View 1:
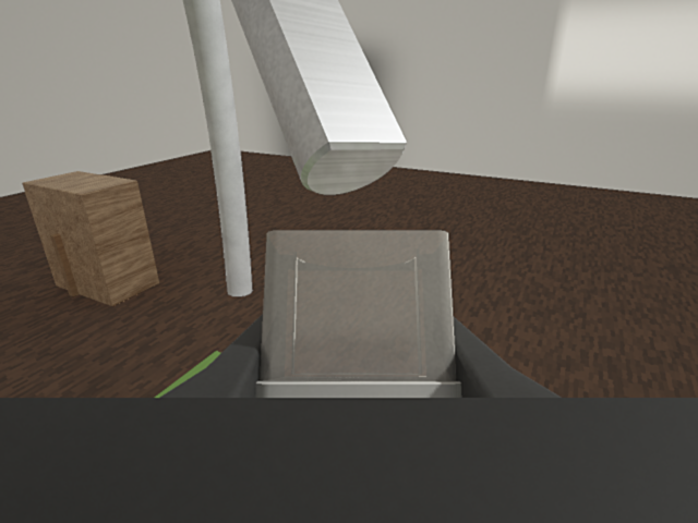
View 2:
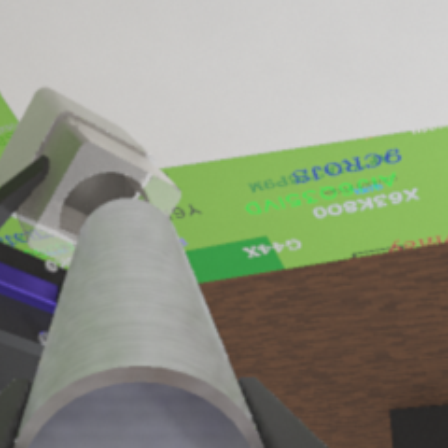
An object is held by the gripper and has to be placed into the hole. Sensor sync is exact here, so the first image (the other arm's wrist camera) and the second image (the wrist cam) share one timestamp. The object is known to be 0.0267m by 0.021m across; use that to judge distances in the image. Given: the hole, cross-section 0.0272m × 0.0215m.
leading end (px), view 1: (355, 166)
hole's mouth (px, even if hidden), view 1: (356, 254)
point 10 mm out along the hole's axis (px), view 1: (355, 212)
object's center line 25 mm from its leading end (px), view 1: (320, 84)
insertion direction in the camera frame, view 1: [0.00, 0.97, -0.24]
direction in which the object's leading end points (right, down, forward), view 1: [0.36, 0.89, -0.27]
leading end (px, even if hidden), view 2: (128, 248)
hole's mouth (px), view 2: (106, 218)
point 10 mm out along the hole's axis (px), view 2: (115, 231)
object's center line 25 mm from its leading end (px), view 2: (129, 270)
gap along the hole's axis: 21.4 mm
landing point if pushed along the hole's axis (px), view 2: (106, 218)
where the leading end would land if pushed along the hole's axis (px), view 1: (356, 254)
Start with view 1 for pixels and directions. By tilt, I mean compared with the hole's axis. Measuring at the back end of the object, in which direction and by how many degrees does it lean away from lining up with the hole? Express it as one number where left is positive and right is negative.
+21°
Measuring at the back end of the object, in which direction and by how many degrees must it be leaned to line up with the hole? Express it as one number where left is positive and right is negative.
-21°
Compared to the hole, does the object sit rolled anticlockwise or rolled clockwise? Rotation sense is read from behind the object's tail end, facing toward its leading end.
anticlockwise
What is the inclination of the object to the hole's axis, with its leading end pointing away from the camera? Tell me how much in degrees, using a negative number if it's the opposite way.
-3
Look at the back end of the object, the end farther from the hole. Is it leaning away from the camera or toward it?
Away
